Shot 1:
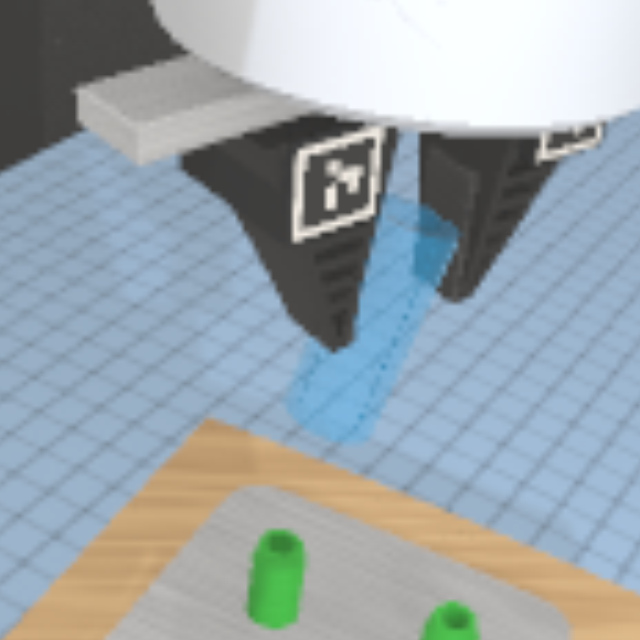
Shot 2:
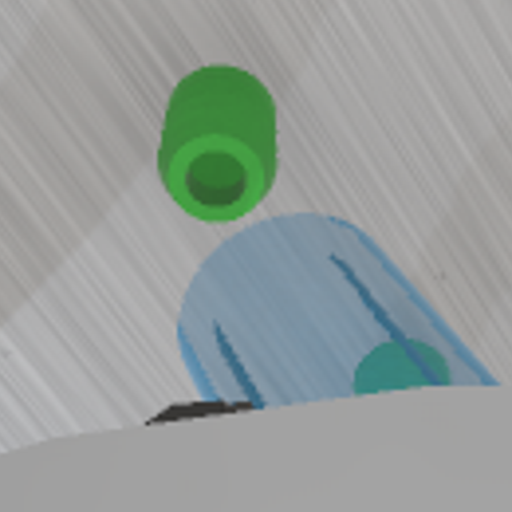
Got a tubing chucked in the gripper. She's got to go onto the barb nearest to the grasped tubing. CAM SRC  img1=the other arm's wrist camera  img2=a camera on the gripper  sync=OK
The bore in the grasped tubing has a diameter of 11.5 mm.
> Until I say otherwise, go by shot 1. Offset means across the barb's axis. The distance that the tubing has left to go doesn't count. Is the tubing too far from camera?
Yes

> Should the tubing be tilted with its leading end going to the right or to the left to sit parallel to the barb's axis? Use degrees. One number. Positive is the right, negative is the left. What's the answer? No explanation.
13

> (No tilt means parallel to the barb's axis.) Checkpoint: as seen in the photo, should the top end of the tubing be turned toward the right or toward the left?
left

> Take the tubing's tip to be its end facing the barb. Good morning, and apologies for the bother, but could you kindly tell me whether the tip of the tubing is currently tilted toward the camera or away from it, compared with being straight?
Toward
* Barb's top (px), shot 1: (281, 544)
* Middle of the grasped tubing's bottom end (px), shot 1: (327, 417)
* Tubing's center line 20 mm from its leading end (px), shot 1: (367, 323)
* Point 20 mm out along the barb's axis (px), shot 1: (292, 464)
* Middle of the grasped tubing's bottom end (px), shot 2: (290, 317)
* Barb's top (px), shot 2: (216, 179)
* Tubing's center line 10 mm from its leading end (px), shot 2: (332, 377)
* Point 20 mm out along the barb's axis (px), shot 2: (208, 267)
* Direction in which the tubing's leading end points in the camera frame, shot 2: [-0.42, -0.40, 0.81]
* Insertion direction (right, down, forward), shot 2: [-0.16, -0.41, 0.90]
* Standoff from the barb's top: 29.0 mm
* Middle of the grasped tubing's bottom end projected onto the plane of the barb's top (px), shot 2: (286, 180)
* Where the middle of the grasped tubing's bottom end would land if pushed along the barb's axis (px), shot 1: (309, 535)

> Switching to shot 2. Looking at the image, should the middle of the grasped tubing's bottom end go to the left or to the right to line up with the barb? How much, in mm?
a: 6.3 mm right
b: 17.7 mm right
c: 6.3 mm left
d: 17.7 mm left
c

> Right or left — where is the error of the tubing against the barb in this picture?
Right
